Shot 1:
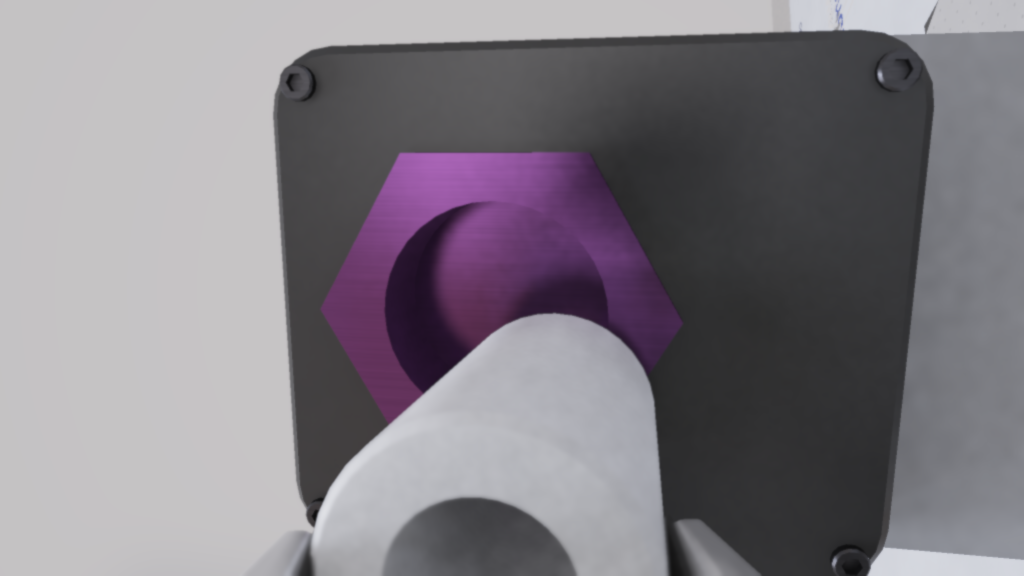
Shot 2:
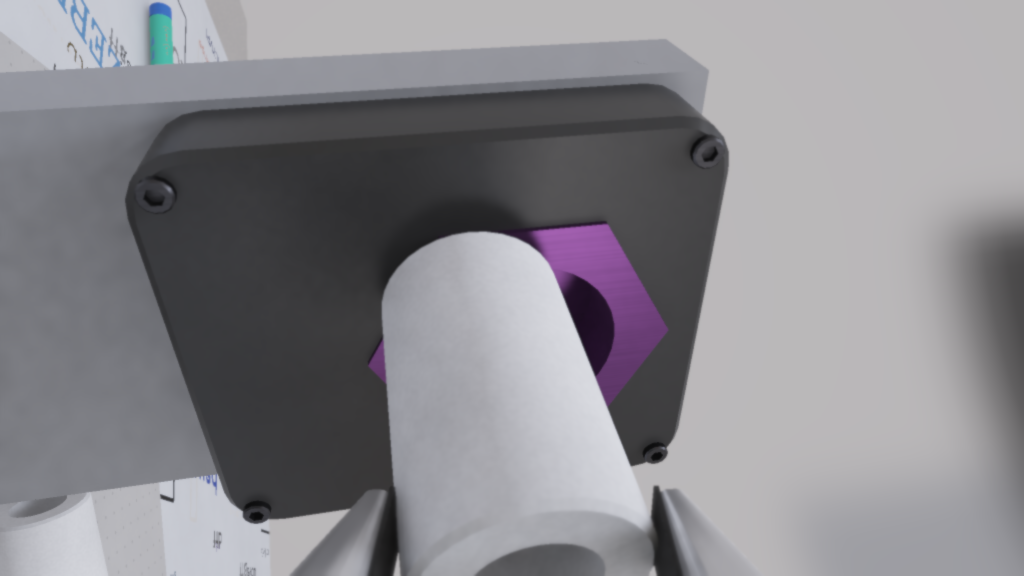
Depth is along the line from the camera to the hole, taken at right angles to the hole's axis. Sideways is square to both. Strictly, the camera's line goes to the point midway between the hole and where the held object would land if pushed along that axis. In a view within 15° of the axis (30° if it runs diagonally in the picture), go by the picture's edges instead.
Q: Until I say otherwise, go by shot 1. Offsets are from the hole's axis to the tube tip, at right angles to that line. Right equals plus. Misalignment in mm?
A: 14.7 mm
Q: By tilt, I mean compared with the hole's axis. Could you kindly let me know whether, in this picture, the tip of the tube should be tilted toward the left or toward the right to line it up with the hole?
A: The tip should be tilted toward the left.
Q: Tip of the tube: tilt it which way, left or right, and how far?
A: 2° to the left
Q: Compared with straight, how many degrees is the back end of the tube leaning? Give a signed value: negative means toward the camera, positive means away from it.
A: -3°
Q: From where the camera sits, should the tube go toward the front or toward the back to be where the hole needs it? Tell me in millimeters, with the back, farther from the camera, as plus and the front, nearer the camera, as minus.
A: -7.1 mm
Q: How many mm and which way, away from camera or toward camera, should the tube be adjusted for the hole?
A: 7.1 mm toward the camera.
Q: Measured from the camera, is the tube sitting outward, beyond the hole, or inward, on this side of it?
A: Outward
